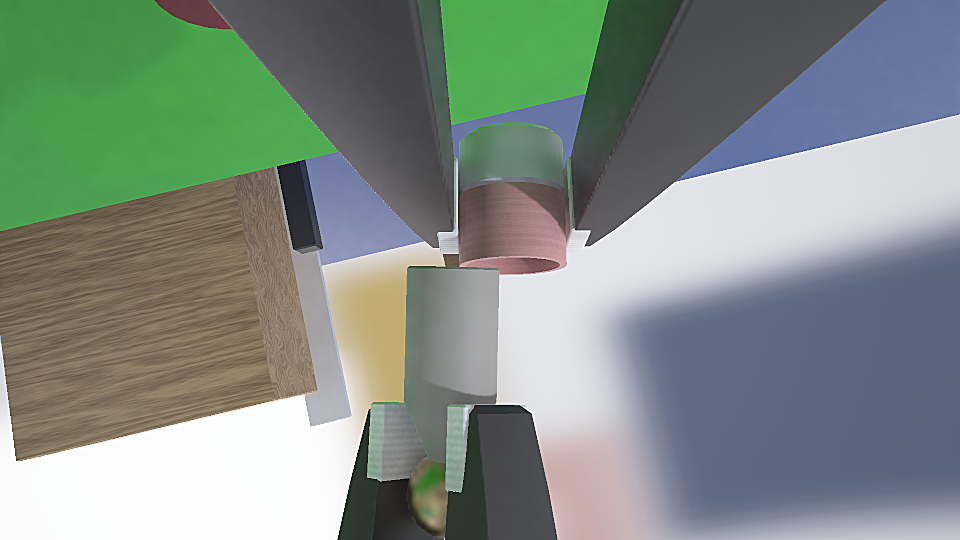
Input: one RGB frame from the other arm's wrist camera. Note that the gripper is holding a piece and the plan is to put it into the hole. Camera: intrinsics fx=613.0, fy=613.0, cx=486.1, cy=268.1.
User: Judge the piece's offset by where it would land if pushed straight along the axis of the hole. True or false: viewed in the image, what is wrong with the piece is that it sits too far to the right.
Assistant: False
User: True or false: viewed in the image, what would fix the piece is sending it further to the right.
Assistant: True
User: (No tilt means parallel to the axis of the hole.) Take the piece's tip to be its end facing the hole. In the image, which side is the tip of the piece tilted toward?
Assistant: Right
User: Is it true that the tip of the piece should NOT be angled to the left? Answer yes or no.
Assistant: no
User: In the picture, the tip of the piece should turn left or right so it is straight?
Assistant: left
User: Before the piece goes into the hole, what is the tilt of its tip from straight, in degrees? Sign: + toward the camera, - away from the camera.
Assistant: +9°
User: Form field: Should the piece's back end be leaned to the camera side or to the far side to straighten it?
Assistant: The back end should be leaned 9° to the camera side.
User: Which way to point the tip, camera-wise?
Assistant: Away from the camera.
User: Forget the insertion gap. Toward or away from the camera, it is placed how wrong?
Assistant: Too much toward the camera
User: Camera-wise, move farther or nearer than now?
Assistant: Farther
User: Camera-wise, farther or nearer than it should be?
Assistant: Nearer
